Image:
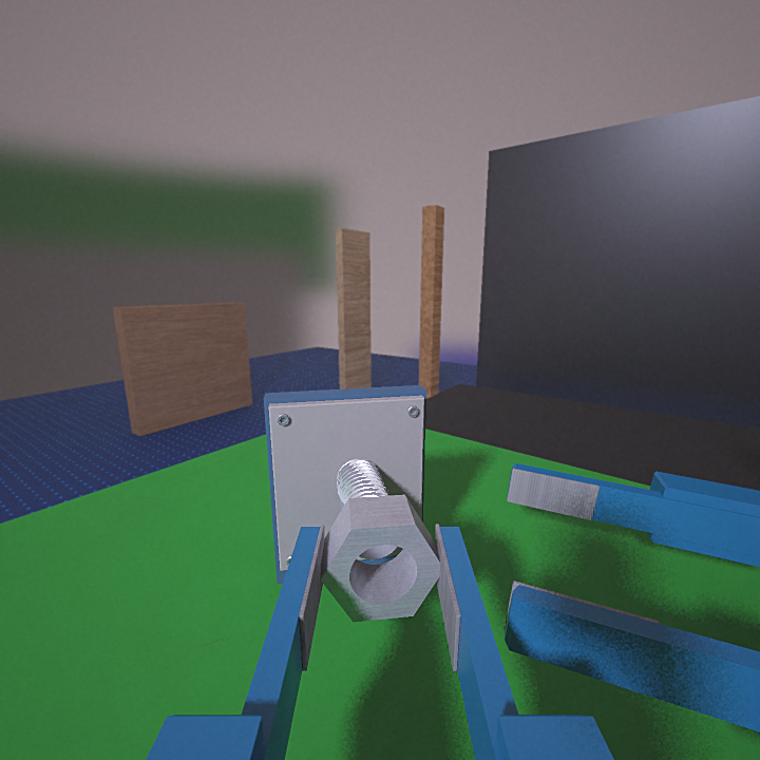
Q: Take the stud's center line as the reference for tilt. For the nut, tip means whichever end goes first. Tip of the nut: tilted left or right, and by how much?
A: Right by 4°

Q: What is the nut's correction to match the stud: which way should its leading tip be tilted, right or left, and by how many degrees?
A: Left, 4 degrees

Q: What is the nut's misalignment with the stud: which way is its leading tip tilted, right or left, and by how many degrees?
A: Right, 4 degrees
